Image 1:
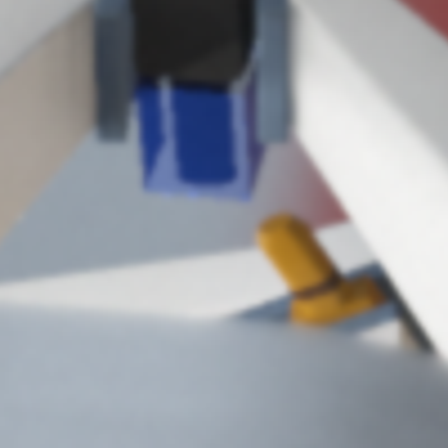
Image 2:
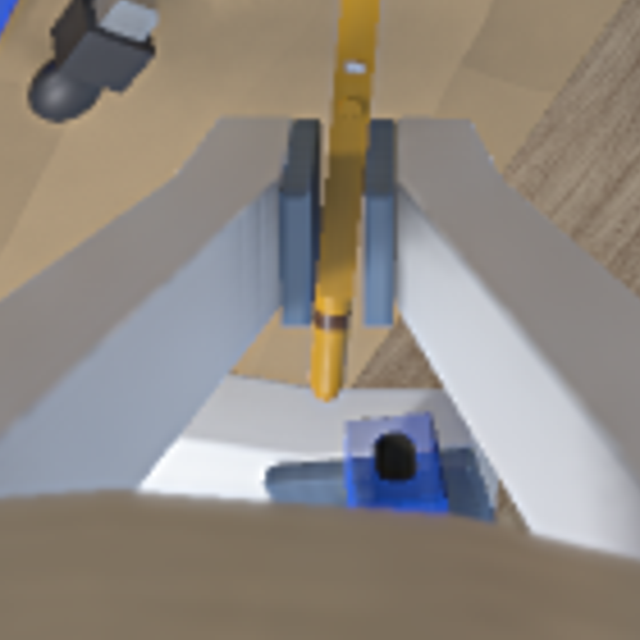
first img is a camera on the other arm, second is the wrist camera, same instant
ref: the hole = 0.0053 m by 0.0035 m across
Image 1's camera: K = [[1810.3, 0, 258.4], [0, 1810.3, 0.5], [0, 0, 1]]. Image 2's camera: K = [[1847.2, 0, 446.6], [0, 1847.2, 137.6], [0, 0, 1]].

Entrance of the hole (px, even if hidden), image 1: [206, 173]
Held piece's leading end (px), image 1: [274, 223]
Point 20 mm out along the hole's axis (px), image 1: [219, 343]
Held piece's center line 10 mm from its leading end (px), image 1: [327, 297]
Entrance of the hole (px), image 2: [395, 457]
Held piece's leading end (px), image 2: [325, 393]
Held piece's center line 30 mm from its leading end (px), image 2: [355, 53]
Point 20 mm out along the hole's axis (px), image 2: [395, 295]
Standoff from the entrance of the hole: 1 mm
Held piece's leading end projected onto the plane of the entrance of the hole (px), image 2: [326, 398]
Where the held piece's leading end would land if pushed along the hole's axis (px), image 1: [273, 216]
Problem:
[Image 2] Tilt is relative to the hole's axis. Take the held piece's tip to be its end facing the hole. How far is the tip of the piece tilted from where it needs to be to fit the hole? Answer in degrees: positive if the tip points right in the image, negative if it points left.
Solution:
-6.0°
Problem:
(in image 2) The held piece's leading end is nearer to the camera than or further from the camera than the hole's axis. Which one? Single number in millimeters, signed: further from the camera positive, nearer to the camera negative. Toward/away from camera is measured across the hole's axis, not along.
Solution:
6
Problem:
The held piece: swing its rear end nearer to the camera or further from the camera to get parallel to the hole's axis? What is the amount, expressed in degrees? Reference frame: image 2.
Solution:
Nearer, 25.0°
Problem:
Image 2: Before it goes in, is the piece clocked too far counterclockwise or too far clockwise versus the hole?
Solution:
clockwise
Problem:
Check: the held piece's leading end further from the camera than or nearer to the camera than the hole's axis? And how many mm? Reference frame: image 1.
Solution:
Nearer, 7 mm
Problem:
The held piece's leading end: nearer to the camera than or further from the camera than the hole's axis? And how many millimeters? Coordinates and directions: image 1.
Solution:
Nearer, 7 mm
